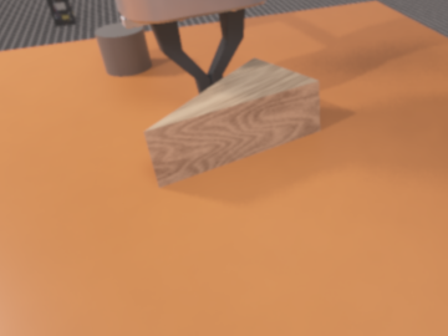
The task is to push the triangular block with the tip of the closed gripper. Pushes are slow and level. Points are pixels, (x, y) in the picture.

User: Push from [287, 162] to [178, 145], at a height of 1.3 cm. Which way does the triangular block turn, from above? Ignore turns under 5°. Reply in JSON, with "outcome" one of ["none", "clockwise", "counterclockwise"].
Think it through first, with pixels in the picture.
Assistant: In the picture, it goes mostly left.
The center of mass is at [248, 112]. Projected to the push's height, it's at [249, 120].
The push's line passes below the center of mass.
Pushing left, below the center of mass, turns it clockwise.
Answer: {"outcome": "clockwise"}
